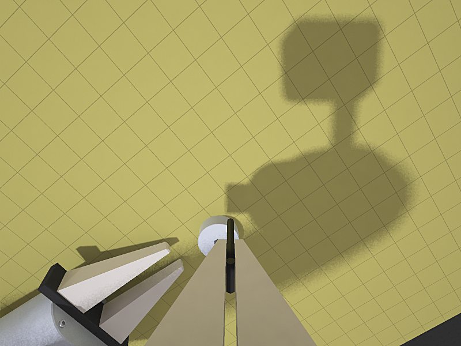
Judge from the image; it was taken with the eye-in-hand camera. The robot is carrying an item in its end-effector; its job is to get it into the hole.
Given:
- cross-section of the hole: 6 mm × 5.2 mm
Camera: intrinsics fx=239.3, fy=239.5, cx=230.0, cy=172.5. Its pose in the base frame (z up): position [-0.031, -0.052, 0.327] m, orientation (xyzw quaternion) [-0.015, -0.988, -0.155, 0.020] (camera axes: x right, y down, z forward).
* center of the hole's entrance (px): (217,242)
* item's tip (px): (230,221)
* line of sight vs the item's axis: 29°
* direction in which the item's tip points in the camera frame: [0.00, -0.31, 0.95]
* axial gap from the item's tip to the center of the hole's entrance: 10.0 mm
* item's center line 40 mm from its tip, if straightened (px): (233,258)
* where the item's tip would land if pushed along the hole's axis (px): (229,214)
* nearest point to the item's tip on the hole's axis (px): (217,250)
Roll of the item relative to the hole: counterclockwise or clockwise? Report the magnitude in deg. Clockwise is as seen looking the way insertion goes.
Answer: Unclear from this view: somewhere between 15° clockwise and 25° counterclockwise. A closer look or another angle would help.
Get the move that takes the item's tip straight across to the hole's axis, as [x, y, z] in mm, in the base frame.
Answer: [9.9, 23.3, 0.0]
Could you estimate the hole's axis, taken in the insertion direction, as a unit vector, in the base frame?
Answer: [0.00, 0.00, -1.00]
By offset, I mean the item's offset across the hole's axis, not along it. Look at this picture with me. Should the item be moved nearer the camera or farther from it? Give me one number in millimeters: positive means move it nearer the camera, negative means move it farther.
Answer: -23.4 mm
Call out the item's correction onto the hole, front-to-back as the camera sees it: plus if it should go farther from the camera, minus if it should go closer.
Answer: +23.4 mm
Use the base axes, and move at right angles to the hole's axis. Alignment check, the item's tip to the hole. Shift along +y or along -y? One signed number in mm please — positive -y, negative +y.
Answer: -23.3
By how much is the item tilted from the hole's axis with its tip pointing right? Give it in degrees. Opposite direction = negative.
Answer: 3
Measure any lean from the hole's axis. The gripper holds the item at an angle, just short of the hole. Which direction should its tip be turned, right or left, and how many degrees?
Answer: Left, 3 degrees
